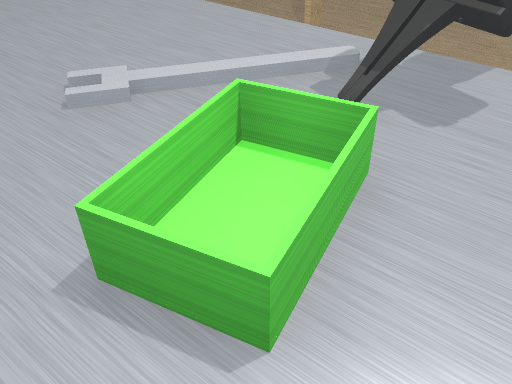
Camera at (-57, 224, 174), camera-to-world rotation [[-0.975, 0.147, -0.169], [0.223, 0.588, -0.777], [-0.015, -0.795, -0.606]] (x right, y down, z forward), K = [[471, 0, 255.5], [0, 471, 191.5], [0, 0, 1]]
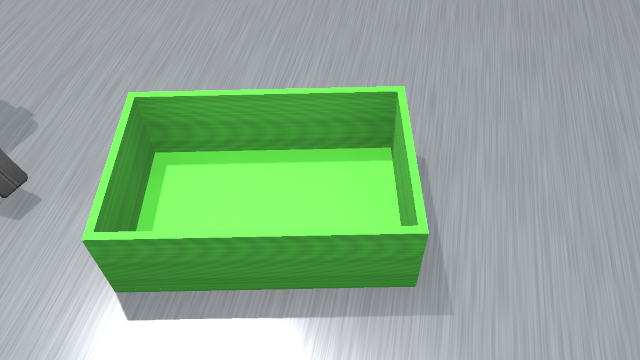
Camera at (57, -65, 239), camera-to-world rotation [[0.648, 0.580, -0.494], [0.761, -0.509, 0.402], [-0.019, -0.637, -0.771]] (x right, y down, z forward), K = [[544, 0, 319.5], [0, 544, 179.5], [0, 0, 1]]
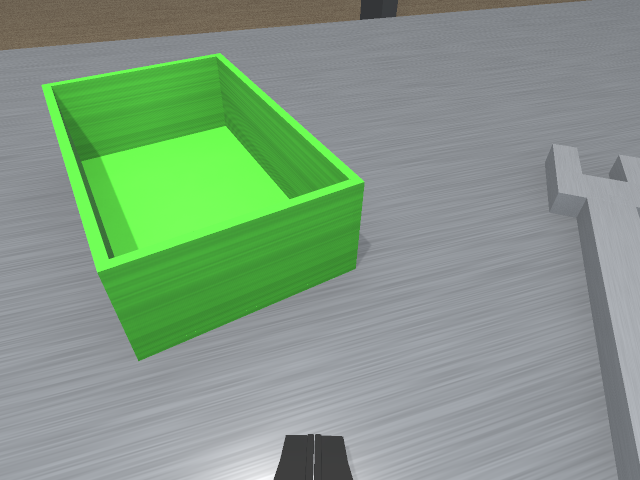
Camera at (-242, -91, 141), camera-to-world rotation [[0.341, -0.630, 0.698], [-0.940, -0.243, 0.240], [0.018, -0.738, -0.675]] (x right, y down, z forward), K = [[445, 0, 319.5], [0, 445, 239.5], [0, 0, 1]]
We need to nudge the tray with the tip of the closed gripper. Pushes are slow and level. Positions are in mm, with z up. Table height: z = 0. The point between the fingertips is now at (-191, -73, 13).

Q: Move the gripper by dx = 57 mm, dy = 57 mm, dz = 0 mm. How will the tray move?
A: It slides along with almost no turn.
